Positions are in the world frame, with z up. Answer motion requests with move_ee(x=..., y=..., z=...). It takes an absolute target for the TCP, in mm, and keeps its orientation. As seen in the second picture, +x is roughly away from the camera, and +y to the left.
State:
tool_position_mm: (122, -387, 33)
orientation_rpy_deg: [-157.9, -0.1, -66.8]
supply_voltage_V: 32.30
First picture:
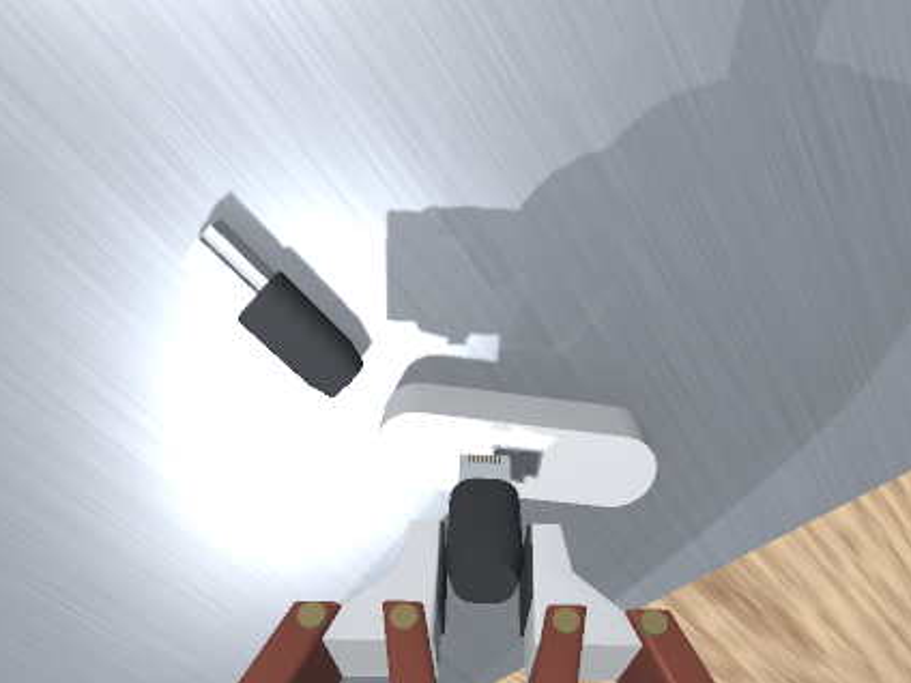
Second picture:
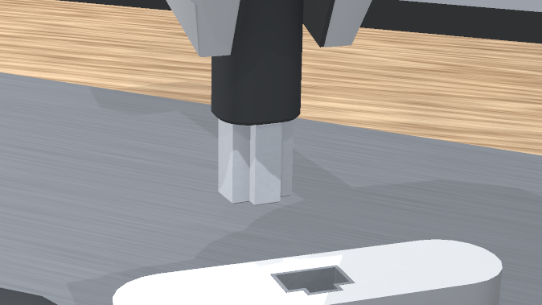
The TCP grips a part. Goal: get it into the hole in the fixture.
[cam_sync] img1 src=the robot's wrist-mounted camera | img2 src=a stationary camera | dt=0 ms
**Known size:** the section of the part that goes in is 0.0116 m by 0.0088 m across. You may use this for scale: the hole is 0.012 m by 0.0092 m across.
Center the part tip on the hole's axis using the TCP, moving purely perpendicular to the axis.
move_ee(x=119, y=-398, z=33)

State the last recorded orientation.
[-157.9, -0.1, -66.8]
